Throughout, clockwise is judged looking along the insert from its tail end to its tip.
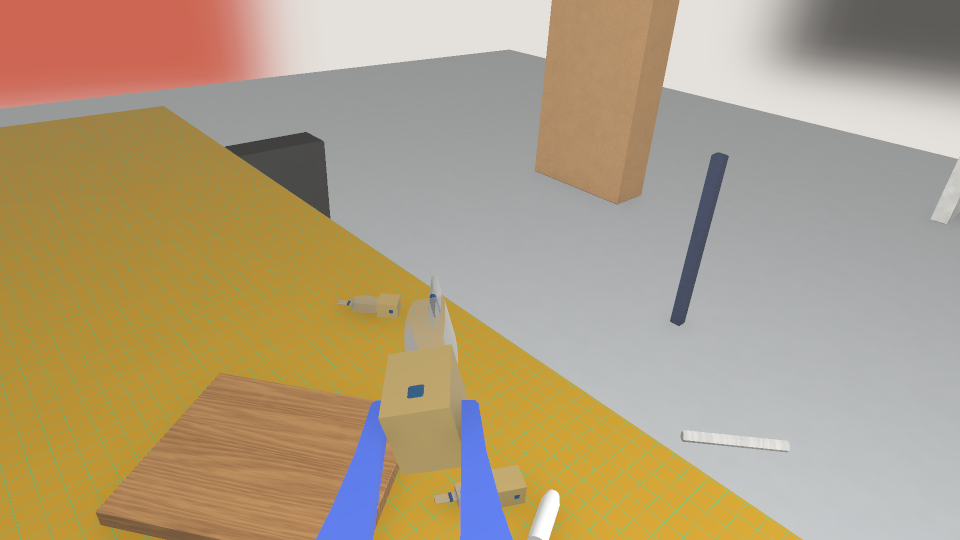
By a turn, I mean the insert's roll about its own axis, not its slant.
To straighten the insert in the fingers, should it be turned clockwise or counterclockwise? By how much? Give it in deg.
clockwise, 12°
